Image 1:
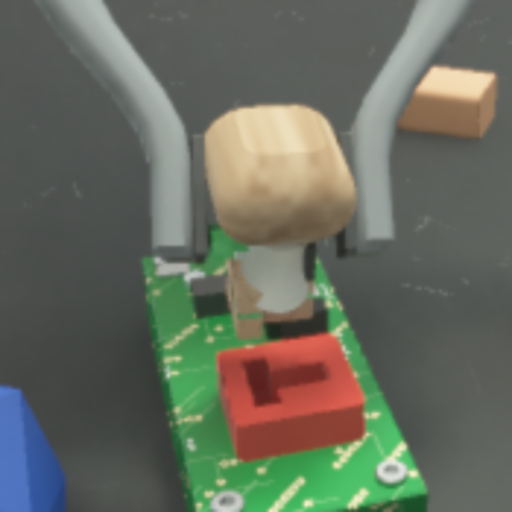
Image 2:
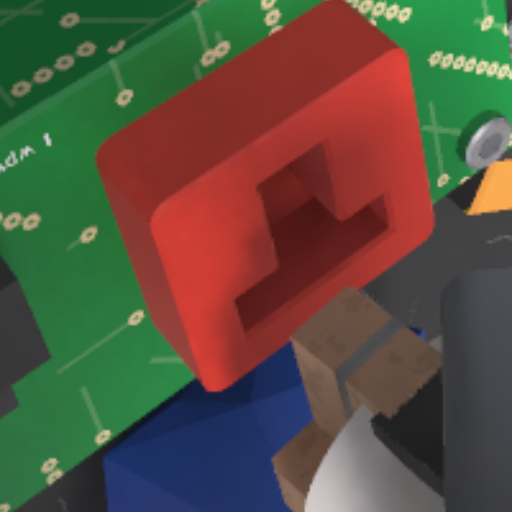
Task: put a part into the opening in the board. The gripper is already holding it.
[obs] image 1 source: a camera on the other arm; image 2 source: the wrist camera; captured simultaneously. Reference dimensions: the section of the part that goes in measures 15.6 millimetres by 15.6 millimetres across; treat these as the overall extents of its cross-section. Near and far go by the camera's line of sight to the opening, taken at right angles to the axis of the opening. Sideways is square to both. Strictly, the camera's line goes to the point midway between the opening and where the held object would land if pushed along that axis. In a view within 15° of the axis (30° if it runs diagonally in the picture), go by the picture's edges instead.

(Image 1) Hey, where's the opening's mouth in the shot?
(288, 375)

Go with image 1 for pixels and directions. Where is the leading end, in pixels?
(270, 312)

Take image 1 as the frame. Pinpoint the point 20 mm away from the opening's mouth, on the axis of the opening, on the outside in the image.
(284, 289)

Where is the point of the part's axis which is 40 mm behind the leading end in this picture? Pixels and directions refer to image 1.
(279, 138)

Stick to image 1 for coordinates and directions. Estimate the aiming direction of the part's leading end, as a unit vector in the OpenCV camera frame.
[-0.10, 0.84, 0.53]

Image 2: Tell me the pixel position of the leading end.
(334, 371)

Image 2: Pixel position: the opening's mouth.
(308, 225)

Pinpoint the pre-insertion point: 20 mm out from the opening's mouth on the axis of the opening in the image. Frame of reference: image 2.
(459, 382)

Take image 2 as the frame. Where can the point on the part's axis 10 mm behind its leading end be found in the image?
(423, 443)

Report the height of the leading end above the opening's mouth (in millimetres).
11.5 mm

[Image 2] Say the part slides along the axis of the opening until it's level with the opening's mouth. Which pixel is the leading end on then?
(253, 280)

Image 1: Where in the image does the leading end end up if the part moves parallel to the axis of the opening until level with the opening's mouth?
(273, 360)

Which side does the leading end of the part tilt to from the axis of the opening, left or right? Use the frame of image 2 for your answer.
Left

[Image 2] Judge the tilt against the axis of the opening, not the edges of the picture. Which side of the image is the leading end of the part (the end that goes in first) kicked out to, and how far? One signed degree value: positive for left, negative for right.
7°

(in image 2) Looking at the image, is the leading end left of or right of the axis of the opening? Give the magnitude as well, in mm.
Left, 6.3 mm

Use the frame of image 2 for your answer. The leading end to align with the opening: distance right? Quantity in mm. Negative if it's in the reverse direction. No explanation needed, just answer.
6.3
